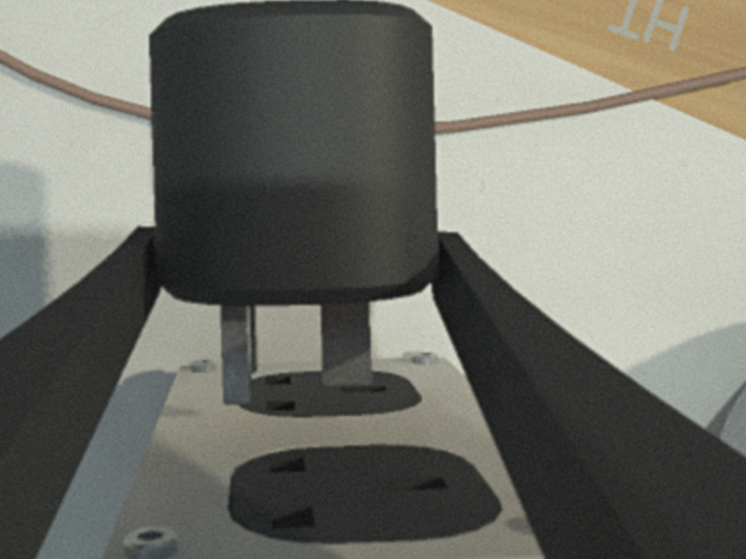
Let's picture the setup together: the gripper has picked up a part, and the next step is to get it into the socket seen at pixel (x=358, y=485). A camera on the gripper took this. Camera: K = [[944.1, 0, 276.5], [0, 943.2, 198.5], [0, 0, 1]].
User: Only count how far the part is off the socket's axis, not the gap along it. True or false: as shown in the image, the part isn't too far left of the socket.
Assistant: False
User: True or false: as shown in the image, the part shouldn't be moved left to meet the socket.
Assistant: True
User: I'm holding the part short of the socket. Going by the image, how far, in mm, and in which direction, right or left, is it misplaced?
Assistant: 8.1 mm, left
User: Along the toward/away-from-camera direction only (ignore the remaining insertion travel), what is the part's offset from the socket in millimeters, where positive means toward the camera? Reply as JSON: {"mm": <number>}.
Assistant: {"mm": -22.5}
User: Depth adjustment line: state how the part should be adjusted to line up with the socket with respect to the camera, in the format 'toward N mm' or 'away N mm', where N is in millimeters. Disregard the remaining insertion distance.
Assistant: toward 22.5 mm
